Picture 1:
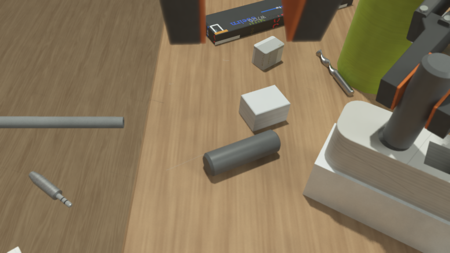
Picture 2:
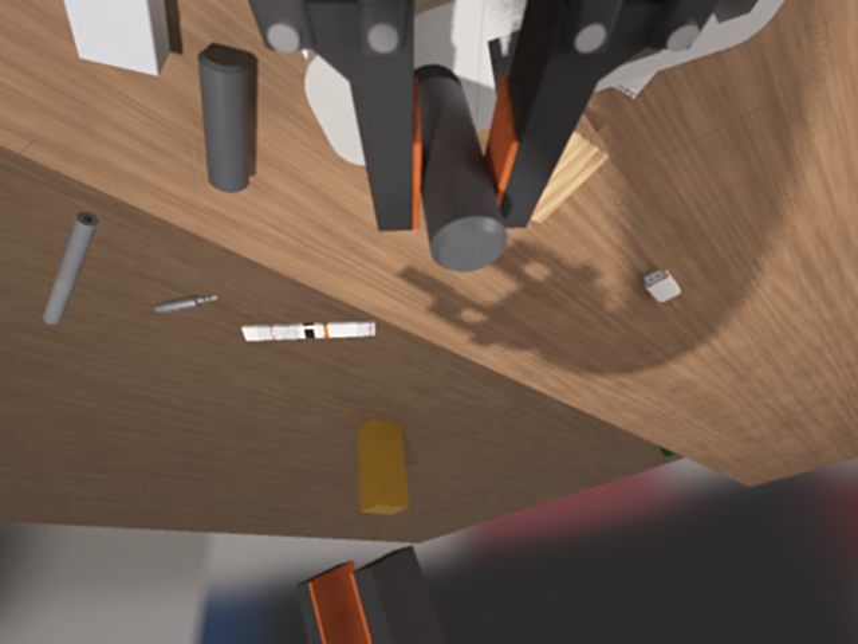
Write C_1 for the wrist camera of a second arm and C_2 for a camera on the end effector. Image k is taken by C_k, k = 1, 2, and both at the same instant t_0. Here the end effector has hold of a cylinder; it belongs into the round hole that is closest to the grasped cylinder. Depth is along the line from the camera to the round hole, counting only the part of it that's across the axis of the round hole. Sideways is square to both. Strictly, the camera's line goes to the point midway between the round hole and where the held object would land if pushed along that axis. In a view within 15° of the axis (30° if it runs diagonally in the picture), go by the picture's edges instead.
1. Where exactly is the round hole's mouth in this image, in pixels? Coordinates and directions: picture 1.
(394, 138)
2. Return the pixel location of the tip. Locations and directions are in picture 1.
(396, 138)
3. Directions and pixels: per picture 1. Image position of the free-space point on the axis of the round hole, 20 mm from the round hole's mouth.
(407, 116)
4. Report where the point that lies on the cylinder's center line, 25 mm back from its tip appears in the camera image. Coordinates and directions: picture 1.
(413, 111)
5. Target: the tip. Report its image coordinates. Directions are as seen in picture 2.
(435, 104)
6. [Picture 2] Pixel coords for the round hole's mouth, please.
(430, 98)
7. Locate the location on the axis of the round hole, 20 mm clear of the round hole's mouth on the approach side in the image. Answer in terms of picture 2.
(439, 134)
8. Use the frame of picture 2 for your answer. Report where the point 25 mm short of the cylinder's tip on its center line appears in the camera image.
(447, 154)
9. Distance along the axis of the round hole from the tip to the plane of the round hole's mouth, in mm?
1.9 mm
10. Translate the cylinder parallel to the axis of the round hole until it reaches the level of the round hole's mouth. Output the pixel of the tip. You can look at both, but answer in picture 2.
(435, 100)
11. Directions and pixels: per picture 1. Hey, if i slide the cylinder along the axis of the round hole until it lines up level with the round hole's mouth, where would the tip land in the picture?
(395, 140)
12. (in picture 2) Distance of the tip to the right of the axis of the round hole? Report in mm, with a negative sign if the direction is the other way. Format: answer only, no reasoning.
+1.2
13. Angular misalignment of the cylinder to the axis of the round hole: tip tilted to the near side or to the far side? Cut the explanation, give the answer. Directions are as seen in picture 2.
Near side
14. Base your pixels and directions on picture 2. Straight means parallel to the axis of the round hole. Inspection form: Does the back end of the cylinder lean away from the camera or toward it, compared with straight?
The back end leans 3° away from the camera.
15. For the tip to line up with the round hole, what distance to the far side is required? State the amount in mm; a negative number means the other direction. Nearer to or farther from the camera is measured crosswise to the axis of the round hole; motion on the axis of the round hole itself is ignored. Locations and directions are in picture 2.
-1.1
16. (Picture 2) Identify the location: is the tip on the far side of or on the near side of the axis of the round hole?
Far side
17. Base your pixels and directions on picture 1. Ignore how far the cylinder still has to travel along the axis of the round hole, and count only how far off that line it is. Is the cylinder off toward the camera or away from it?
toward
